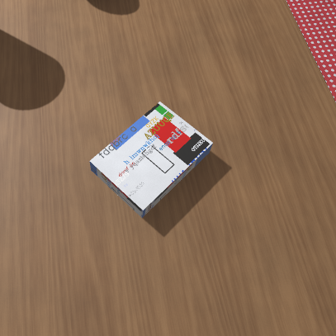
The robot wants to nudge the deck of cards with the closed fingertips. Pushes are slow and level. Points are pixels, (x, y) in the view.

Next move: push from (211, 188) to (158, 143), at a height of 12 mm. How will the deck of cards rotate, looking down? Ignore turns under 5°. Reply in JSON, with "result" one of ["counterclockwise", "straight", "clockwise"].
{"result": "counterclockwise"}
